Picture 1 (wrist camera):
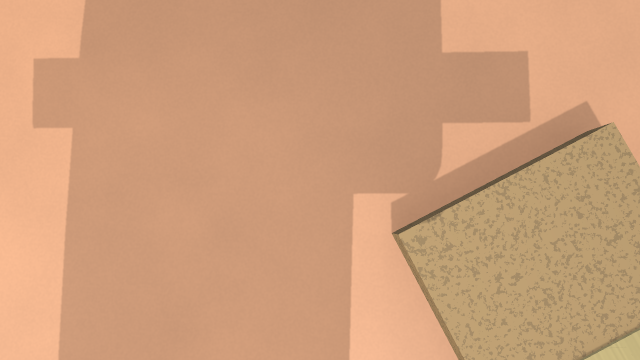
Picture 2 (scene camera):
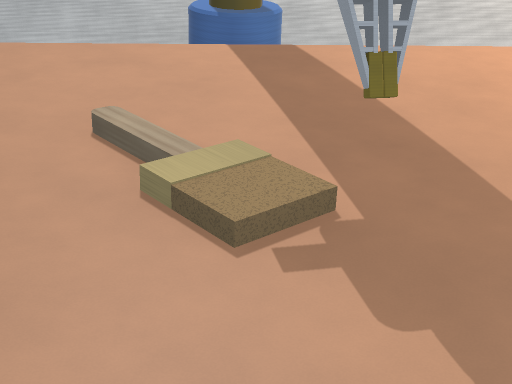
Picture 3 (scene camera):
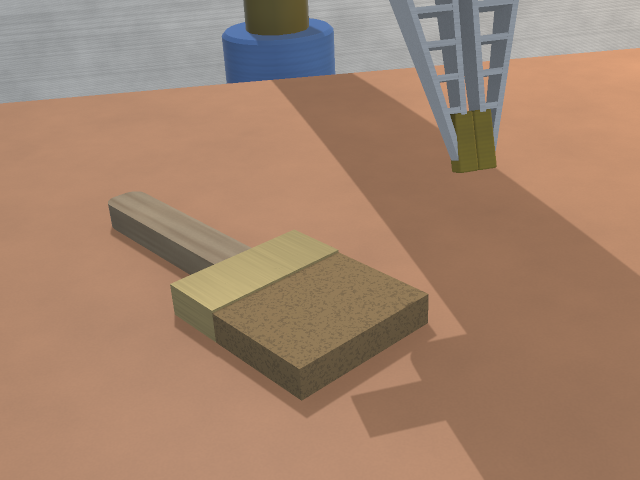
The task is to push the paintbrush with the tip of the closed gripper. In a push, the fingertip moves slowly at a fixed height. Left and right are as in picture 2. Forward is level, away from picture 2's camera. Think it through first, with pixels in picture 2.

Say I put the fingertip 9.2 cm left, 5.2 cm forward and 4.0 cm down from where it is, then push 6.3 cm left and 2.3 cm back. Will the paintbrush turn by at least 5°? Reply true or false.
Center of mass: (202, 169)
Path: (193, 134) to (69, 145)
Looking along the push, its line passes 5.3 cm right of the center of mass.
Pushing on the right turns it counterclockwise.
Answer: true
